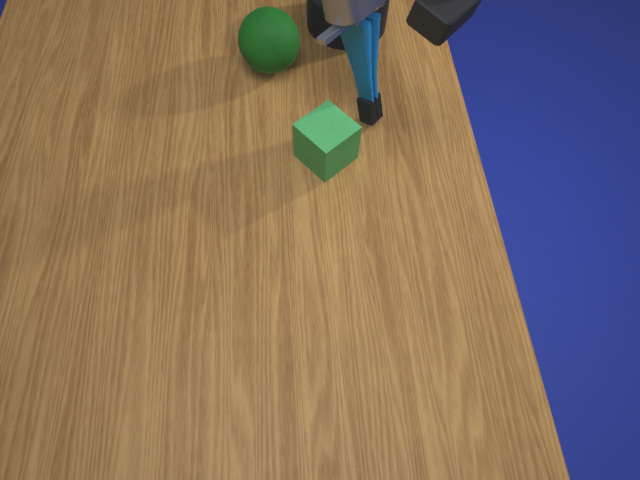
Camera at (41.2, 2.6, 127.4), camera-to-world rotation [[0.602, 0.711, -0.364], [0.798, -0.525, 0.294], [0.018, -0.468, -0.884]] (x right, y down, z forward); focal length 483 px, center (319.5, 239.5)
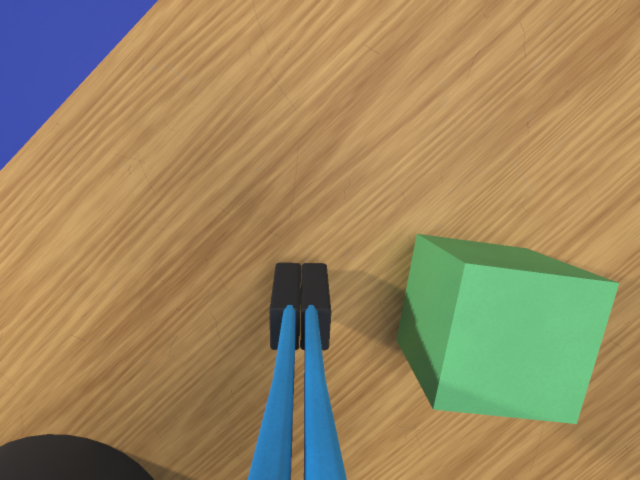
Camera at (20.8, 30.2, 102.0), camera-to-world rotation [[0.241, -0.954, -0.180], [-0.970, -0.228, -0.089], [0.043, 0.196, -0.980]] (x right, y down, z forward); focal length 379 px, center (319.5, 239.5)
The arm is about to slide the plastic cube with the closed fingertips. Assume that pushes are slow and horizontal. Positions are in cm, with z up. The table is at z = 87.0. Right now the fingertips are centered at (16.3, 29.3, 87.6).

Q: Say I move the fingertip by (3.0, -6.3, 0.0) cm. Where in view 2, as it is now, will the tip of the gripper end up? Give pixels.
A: (473, 245)

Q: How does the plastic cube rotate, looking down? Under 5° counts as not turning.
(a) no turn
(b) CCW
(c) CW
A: c
